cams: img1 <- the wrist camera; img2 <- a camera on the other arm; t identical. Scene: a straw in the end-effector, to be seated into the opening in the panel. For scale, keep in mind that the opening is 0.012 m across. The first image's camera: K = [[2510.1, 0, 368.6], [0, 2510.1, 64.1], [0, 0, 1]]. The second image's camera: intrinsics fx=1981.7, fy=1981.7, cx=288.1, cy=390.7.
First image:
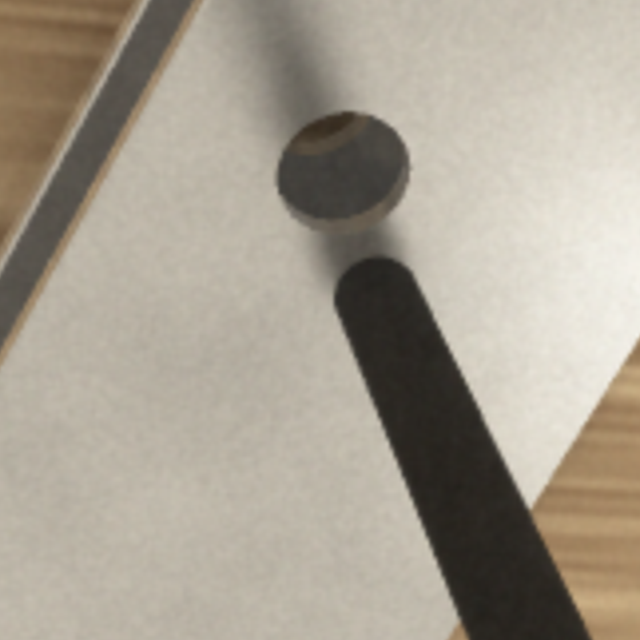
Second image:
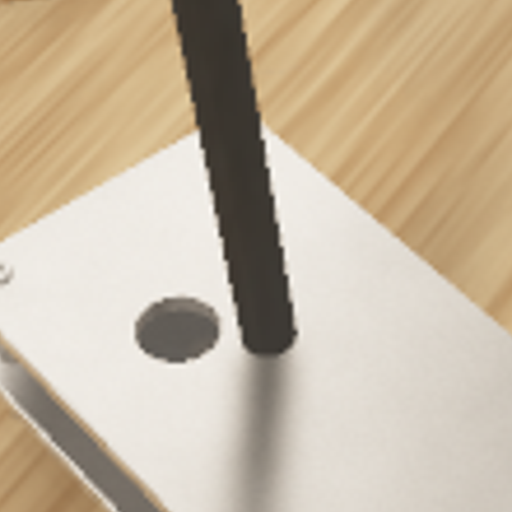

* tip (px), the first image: (376, 296)
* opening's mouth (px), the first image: (343, 174)
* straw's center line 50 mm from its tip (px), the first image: (499, 573)
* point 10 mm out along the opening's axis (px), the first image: (364, 225)
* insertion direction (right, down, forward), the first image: [-0.19, -0.40, 0.90]
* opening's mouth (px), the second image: (178, 329)
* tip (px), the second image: (269, 335)
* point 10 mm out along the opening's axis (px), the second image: (172, 279)
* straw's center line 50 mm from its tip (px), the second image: (215, 51)
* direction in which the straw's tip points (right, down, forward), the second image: [0.12, 0.64, 0.76]
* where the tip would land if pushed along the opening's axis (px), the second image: (269, 338)
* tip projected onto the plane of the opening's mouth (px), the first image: (375, 293)

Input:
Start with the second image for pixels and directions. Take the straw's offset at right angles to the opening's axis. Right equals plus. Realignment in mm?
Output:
-12.3 mm

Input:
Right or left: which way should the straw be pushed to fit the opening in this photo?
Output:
It should be pushed to the left.

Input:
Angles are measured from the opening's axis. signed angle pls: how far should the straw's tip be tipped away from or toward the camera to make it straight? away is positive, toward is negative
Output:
+2°

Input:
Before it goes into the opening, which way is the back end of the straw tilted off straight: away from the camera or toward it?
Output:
The back end is tilted 2° away from the camera.

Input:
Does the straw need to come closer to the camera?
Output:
No.

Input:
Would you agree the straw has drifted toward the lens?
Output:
Yes

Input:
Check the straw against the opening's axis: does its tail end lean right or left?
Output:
left

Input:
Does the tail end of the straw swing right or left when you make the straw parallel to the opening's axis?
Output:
right
